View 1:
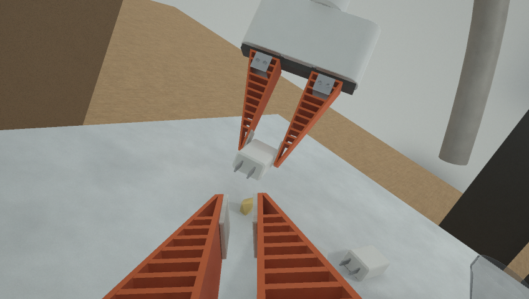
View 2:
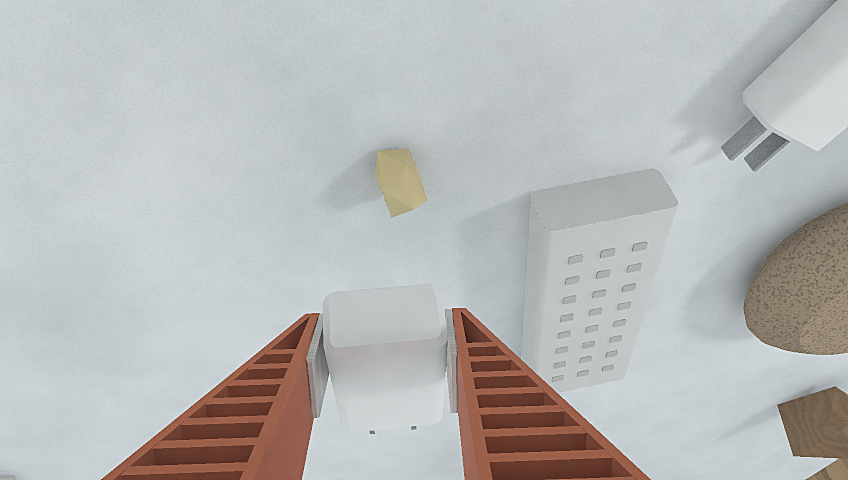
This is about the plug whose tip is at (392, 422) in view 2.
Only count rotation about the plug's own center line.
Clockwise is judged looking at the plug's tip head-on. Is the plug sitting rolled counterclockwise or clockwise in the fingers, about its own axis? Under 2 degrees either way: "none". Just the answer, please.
clockwise
